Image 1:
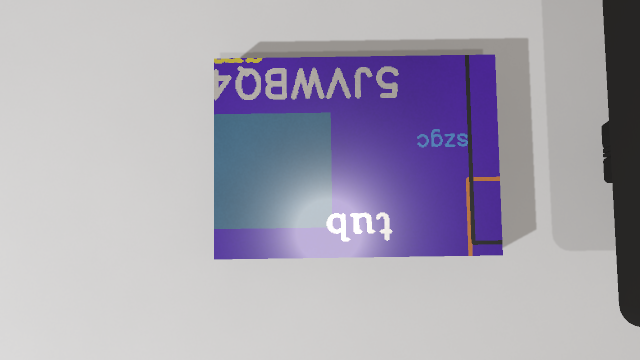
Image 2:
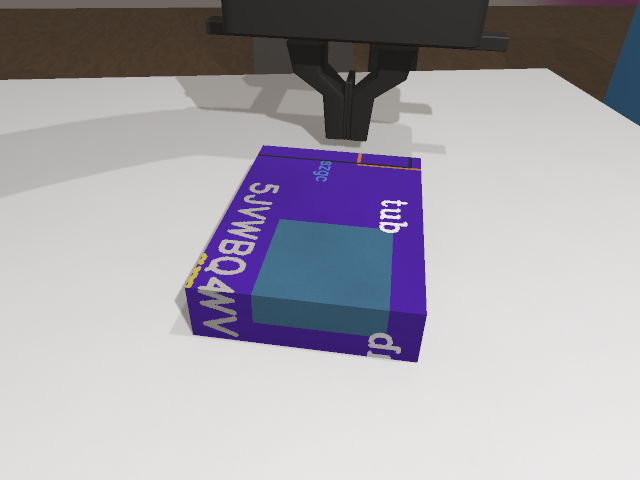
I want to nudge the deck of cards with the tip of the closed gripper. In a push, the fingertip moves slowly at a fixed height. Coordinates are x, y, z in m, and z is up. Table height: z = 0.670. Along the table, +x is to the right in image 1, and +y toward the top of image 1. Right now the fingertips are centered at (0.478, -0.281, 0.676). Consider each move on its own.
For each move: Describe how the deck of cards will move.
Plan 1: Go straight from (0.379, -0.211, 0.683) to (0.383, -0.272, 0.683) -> It slides along with almost no turn.
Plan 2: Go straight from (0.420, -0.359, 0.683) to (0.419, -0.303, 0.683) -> It slides, and turns counterclockwise by about 20° (seen from above).
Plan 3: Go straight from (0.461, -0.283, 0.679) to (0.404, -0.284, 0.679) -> It slides along with almost no turn.
